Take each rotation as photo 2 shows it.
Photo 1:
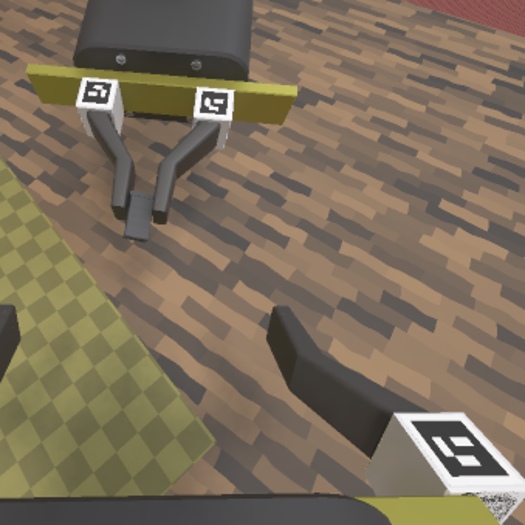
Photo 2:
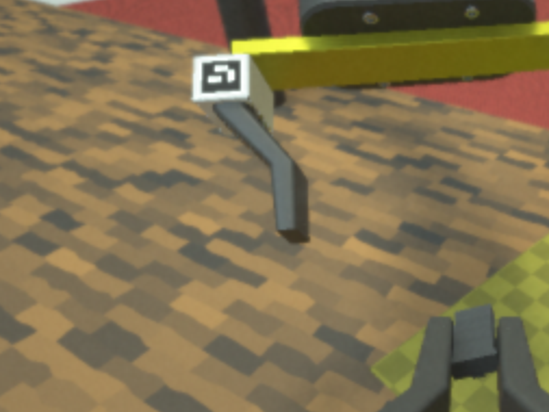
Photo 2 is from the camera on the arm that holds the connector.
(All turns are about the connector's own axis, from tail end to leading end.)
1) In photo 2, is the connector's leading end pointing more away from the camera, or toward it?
Away

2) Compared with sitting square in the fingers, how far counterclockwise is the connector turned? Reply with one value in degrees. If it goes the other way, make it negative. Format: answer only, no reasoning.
16
